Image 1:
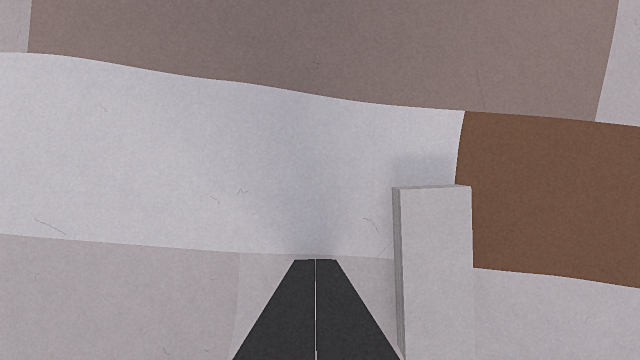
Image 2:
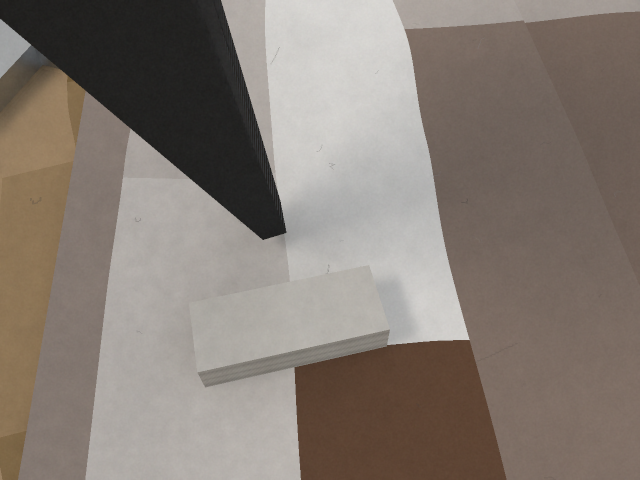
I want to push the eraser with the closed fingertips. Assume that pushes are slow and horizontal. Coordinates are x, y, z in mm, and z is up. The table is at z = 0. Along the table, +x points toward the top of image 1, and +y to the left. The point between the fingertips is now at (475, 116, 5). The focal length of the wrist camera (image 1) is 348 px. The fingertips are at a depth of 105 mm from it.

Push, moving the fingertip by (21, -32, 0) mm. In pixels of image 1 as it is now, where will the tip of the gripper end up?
(421, 198)

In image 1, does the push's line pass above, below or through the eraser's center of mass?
Above it

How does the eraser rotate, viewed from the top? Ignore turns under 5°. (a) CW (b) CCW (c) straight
a
